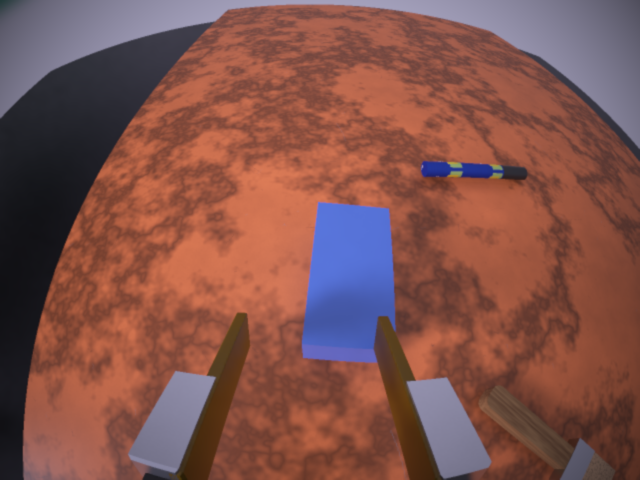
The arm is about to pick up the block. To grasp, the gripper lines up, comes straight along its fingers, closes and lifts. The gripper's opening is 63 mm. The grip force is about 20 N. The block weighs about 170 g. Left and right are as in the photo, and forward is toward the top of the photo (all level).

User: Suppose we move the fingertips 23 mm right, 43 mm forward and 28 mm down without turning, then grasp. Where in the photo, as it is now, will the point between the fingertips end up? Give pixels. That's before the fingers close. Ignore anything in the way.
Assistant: [348, 281]

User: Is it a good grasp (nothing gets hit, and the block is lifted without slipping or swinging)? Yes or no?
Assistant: Yes
